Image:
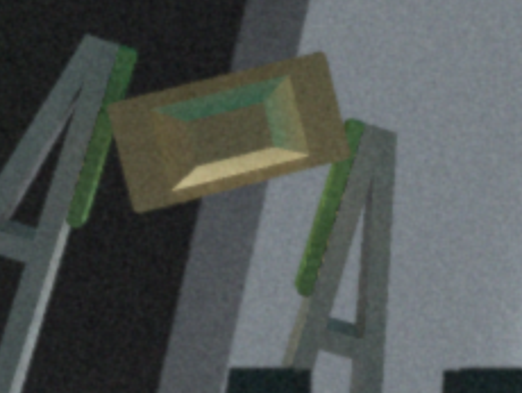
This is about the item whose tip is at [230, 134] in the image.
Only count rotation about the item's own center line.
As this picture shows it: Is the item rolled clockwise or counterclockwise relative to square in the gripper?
counterclockwise
